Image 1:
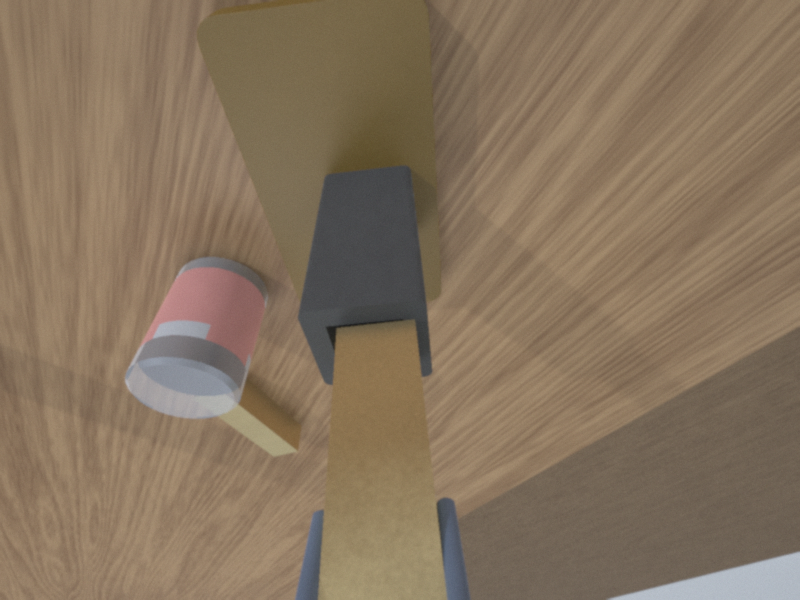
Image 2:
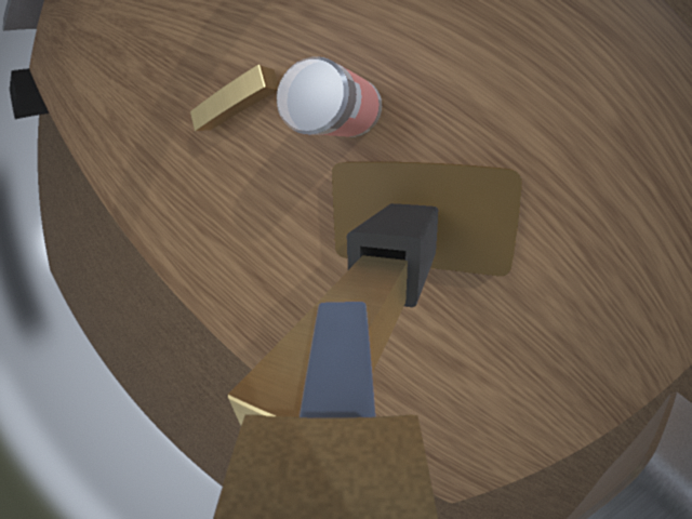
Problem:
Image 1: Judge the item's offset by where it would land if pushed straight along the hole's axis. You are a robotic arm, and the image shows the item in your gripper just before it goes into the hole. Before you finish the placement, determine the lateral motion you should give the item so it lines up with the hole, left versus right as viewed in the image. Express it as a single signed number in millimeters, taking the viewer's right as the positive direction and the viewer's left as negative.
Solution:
-2.9 mm

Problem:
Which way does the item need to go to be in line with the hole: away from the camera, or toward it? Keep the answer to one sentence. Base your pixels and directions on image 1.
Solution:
It needs to go away from the camera.

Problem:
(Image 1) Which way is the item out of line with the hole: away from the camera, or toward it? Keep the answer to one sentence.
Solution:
It is out of line toward the camera.
